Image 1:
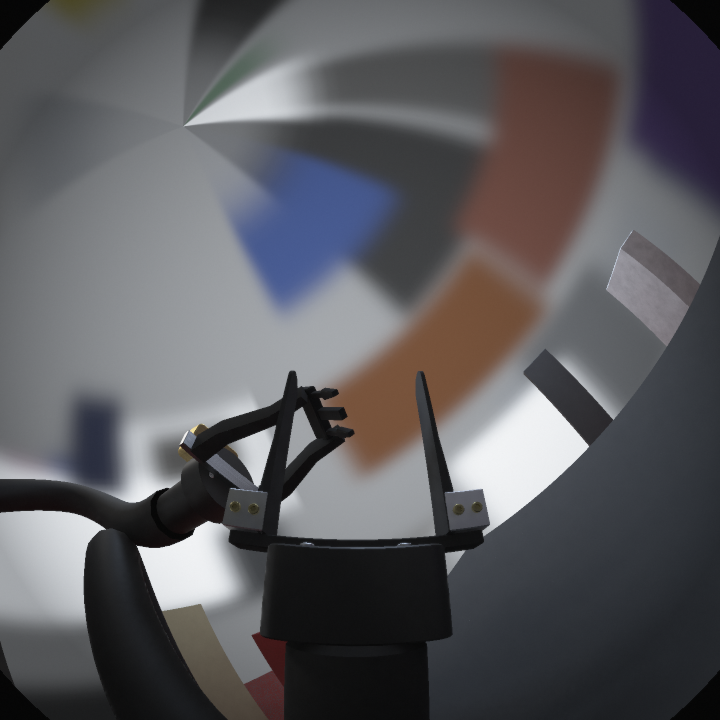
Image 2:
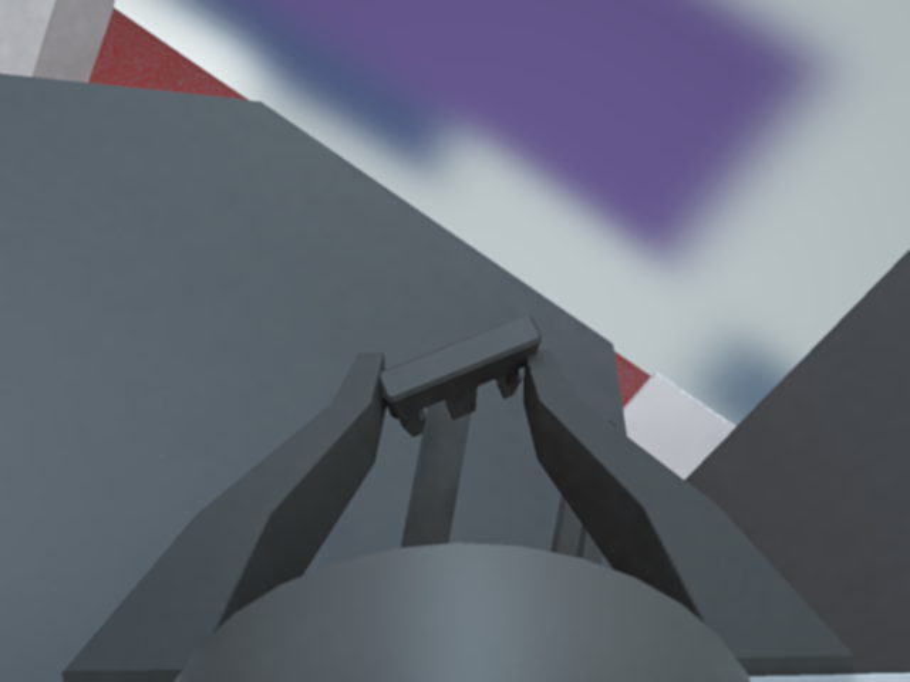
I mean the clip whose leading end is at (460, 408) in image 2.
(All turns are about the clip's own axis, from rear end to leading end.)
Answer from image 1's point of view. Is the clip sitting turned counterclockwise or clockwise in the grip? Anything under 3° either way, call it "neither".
clockwise

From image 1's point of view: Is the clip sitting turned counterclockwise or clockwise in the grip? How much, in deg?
clockwise, 23°
